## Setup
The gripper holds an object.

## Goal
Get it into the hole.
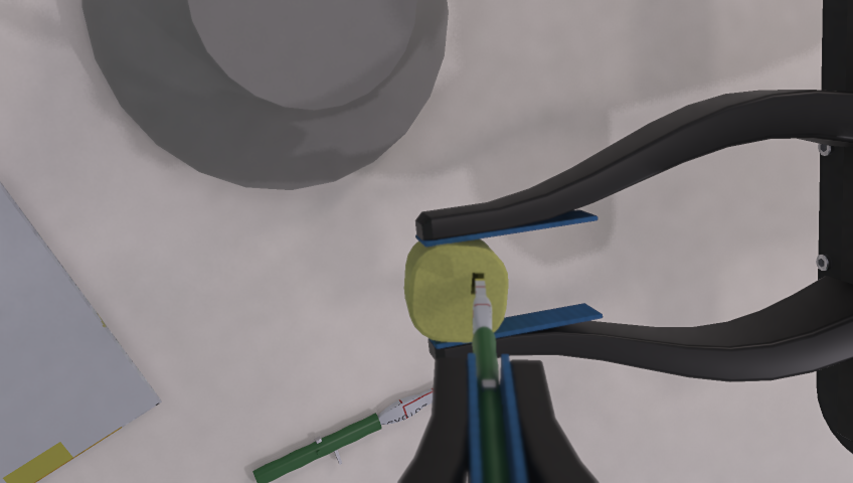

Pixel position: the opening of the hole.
[477, 284]
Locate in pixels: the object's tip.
[479, 287]
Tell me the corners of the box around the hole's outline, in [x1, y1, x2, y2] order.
[470, 273, 484, 294]
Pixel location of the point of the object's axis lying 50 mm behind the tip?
[489, 411]
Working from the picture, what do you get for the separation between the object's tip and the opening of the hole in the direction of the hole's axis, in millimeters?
4.6 mm
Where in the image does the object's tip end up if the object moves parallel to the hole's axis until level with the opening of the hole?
[476, 282]
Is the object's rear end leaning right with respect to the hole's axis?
No
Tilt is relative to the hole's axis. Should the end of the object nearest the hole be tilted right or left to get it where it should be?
left
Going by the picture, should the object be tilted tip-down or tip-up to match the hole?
tip-down
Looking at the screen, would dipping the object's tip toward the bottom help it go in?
Yes
